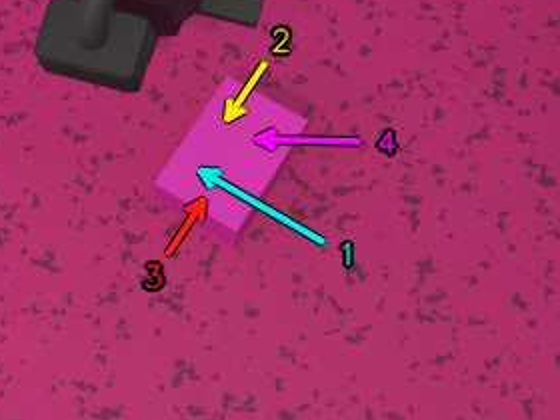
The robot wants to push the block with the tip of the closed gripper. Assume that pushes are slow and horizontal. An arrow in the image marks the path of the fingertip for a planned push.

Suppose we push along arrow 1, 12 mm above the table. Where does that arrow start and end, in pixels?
From (322, 241) to (200, 171)

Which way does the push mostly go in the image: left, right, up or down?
left

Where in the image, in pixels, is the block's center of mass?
(230, 160)

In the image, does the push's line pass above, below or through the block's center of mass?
Below it

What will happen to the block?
It slides, and turns clockwise by about 40° (seen from above).
